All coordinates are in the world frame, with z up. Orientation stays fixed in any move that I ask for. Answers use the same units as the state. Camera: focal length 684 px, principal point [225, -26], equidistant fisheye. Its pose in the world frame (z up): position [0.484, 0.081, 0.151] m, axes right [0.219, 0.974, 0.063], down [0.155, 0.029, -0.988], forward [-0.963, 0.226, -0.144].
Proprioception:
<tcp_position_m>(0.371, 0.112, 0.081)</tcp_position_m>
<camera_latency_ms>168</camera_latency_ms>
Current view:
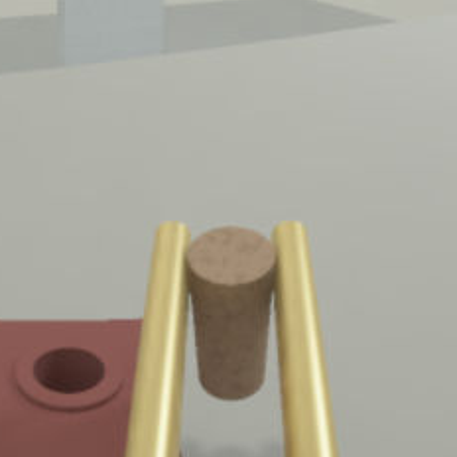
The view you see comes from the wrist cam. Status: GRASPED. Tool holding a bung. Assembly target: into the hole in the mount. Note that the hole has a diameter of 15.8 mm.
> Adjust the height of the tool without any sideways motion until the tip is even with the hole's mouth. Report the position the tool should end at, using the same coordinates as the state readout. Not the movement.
(0.371, 0.112, 0.078)
